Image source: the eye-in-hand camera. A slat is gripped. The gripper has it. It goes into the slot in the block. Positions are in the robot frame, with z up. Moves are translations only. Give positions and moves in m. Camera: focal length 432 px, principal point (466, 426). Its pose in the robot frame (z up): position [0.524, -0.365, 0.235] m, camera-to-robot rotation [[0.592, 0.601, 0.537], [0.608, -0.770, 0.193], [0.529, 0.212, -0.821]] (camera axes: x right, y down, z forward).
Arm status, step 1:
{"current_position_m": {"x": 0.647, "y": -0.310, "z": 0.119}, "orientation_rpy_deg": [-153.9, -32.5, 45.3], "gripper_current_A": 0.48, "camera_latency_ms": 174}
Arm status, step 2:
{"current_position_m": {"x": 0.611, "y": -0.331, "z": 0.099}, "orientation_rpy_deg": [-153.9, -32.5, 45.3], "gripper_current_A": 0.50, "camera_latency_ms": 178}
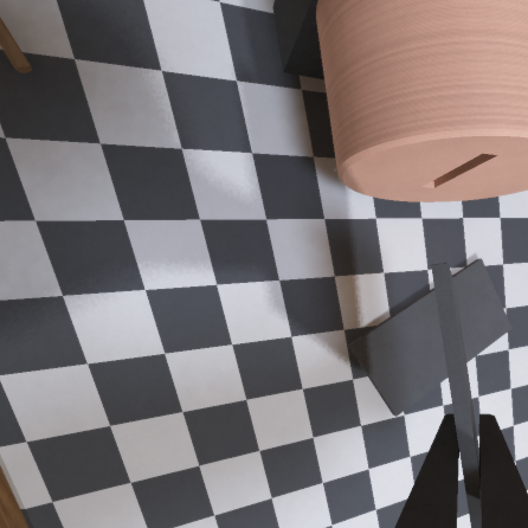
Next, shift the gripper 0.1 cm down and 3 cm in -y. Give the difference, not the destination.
{"x": 0.000, "y": -0.030, "z": -0.001}

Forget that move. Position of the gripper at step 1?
{"x": 0.647, "y": -0.310, "z": 0.119}
